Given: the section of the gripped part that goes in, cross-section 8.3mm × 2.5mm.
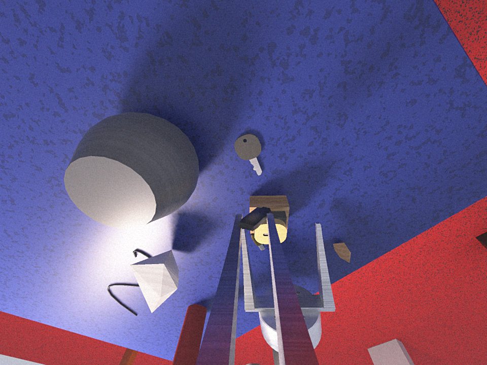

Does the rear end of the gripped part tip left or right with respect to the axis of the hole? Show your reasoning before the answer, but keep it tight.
Leading end at (266,208)
30 mm back along its center line: (253,219)
If it were straight, that would be at (268,231)
The difference has a component of 14.0 px left
At about 1.25 px/mm, that's 14.0 / 1.25 = 11.2 mm
Its rear end leans asin(11.2 / 30) = 22° that way, so its leading end points right
=> left

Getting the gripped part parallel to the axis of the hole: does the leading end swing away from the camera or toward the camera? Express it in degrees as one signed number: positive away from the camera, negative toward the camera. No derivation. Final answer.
-21

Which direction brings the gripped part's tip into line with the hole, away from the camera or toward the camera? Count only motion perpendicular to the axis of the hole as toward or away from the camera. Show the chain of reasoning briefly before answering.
Leading end at (266,208), hole at (267,234)
Gap along the axis ≈ 8.4 mm
Pushed straight in, it lands at (265,203)
Its miss has a component of 31.4 px toward the camera
Scale that way ≈ 0.73 px/mm
Offset = 31.4 / 0.73 = 43.0 mm
=> away

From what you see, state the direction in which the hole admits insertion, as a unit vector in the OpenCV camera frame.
[0.03, -0.50, 0.87]

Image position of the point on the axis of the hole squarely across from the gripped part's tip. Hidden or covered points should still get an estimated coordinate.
(267,240)
